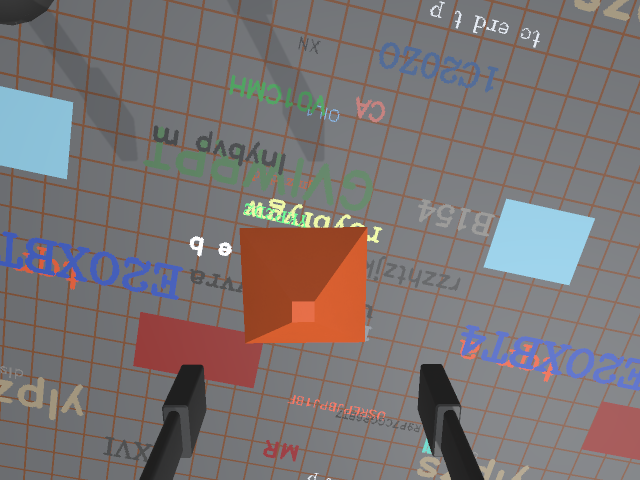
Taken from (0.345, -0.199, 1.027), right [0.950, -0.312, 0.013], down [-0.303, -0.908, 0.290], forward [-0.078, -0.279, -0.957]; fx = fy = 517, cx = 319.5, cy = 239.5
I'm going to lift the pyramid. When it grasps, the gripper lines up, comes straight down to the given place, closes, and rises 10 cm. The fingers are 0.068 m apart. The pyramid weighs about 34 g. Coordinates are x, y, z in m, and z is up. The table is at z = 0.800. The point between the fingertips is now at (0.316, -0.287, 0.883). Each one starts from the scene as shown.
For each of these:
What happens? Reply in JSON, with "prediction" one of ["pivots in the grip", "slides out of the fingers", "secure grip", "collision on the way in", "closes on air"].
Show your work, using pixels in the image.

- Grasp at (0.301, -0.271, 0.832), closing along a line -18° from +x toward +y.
Open fingertips: (182, 294) and (350, 294)
Their height above the table: 0.032 m
Way in: clear.
Between the pads: nothing. They close 0.005 m short of it.
Answer: {"prediction": "closes on air"}

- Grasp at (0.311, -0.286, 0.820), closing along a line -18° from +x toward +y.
Open fingertips: (223, 306) and (379, 304)
Their height above the table: 0.020 m
Way in: clear.
The fingers overlap it by 0.008 m from their tips.
They meet a corner or a slope.
That's too steep for friction to hold.
Answer: {"prediction": "slides out of the fingers"}
